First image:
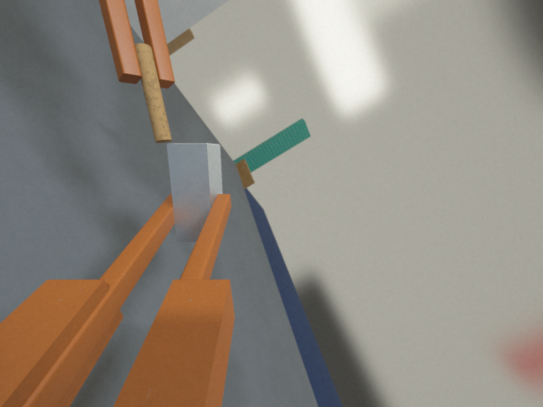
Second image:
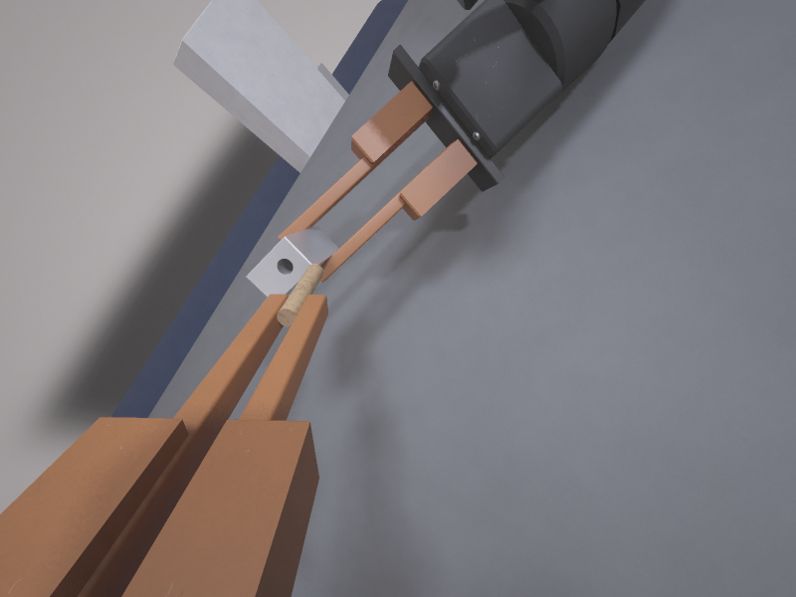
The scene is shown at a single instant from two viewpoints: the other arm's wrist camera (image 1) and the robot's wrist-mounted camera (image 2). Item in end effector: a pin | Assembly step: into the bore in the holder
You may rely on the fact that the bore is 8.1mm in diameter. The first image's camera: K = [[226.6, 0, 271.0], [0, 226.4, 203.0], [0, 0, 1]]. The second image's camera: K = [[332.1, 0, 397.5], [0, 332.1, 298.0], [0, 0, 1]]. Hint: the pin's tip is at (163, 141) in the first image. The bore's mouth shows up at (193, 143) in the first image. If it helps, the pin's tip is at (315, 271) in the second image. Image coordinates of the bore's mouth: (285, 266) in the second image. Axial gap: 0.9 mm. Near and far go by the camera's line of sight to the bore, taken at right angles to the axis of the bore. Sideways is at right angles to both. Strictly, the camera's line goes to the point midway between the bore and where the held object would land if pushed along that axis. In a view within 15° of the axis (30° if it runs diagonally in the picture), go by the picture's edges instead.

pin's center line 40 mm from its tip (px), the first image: (144, 55)
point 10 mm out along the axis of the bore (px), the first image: (192, 124)
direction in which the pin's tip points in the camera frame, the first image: [0.16, 0.98, 0.14]
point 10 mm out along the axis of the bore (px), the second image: (276, 271)
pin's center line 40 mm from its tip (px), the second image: (290, 313)
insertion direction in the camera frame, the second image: [0.06, -0.30, 0.95]
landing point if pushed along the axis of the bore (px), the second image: (316, 270)
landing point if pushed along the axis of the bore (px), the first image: (164, 143)

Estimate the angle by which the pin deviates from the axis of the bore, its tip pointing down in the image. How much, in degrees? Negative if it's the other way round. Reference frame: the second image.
-11

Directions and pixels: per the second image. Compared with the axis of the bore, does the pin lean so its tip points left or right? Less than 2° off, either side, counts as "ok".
left

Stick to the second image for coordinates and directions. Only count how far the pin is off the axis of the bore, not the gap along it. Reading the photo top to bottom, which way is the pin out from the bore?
Toward the bottom

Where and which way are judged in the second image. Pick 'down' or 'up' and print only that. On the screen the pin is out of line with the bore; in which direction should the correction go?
up

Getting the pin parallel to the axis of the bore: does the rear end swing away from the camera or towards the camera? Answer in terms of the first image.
towards

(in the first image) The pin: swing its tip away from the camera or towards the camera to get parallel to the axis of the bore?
away

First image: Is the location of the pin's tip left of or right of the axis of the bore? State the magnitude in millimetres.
left, 14 mm
